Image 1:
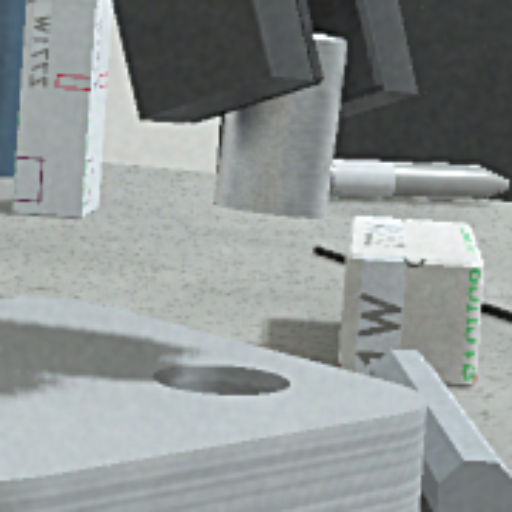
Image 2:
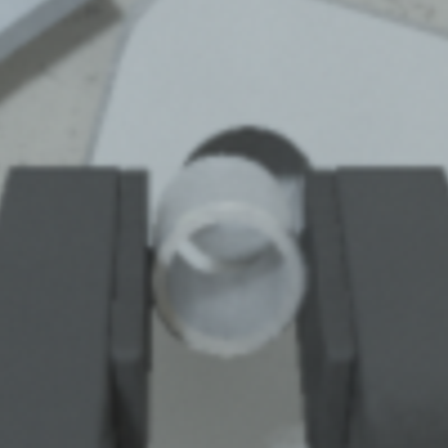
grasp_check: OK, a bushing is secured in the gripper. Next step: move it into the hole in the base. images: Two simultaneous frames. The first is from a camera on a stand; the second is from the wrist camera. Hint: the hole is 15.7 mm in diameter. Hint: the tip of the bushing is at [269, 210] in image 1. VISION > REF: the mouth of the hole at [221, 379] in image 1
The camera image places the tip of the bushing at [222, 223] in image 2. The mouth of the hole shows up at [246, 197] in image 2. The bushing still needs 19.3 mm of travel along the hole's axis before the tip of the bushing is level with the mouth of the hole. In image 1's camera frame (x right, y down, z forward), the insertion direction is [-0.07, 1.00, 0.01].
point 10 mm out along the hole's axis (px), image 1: [227, 292]
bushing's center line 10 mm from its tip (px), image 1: [280, 124]
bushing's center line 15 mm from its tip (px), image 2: [226, 263]
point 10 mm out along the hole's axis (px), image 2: [257, 221]
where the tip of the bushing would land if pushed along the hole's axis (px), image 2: [206, 177]
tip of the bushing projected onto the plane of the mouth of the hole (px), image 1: [258, 376]
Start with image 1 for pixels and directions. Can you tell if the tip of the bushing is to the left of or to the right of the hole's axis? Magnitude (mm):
4 mm right
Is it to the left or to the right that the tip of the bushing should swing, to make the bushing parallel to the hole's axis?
right
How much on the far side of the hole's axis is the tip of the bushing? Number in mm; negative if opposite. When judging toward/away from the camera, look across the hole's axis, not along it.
3
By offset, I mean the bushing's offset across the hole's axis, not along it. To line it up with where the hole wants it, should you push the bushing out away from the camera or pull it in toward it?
Pull in
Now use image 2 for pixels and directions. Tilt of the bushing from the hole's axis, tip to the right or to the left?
right
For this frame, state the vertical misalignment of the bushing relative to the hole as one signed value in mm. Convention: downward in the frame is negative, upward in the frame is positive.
+2 mm
